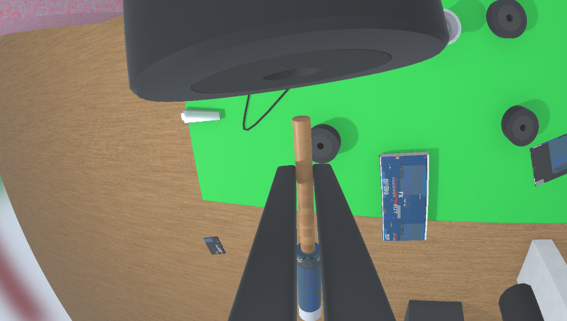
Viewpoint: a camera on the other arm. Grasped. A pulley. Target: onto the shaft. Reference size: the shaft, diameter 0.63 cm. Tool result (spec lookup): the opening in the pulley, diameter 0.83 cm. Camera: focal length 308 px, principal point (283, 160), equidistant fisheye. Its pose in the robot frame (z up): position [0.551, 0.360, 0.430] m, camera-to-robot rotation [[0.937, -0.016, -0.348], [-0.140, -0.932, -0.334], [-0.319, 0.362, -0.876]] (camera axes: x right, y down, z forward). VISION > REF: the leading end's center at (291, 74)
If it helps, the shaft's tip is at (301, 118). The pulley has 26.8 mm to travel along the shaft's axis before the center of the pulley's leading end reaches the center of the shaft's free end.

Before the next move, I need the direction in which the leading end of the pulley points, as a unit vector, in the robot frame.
[0.09, -0.98, 0.19]
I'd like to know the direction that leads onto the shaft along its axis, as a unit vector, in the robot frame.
[-0.10, -0.99, -0.11]
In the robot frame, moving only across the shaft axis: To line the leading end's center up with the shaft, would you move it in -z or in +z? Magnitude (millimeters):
53.5 mm -z
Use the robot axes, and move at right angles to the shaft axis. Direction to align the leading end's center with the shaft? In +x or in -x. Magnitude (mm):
14.2 mm -x
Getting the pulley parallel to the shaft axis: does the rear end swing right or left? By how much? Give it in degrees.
5° right
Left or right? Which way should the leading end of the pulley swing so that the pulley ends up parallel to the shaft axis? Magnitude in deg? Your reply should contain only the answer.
5° left
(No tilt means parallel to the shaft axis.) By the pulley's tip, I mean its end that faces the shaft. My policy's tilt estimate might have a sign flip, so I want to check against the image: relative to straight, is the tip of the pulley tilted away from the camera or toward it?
The tip is tilted toward the camera.
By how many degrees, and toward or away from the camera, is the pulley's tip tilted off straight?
19 degrees, toward the camera.
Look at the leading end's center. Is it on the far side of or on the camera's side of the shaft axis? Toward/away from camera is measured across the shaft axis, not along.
Camera's side
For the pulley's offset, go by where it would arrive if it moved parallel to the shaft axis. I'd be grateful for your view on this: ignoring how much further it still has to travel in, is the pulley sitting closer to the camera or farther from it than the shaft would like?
closer
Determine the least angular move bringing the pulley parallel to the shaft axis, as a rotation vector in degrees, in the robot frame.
[17, -1, -11]
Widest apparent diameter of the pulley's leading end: 322 px
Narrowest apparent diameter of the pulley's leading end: 56 px
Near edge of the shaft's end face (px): (301, 121)
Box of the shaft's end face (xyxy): [292, 115, 310, 121]
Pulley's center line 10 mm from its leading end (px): (280, 9)
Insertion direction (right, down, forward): [0.08, 0.89, 0.46]
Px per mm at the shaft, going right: 2.9
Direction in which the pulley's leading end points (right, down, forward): [0.16, 0.98, 0.13]
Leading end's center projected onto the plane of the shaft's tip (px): (301, 224)
